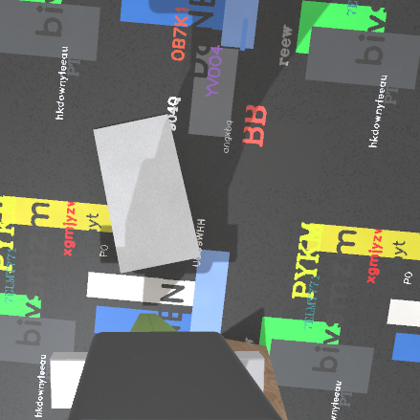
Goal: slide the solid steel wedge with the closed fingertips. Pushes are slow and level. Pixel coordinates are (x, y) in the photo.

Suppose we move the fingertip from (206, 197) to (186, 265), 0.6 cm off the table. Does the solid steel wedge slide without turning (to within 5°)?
No.
